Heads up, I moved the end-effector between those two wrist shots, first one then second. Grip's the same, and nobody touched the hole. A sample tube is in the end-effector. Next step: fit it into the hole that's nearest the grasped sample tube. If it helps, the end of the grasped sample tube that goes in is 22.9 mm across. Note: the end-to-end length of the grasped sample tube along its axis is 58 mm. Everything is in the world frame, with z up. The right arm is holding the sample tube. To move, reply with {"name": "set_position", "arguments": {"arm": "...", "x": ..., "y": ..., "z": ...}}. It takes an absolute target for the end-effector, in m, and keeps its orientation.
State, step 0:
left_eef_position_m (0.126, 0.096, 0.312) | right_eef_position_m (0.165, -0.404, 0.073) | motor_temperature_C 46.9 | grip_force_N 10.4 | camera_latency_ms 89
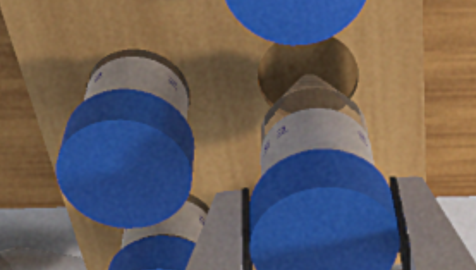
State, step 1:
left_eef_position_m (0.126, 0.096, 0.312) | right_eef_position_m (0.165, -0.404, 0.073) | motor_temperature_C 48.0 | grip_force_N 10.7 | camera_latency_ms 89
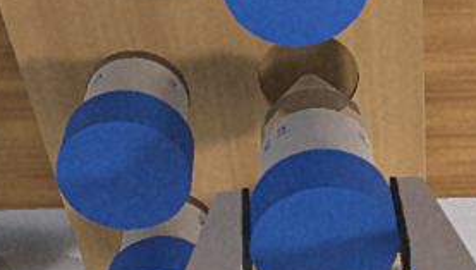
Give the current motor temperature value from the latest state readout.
48.0 C
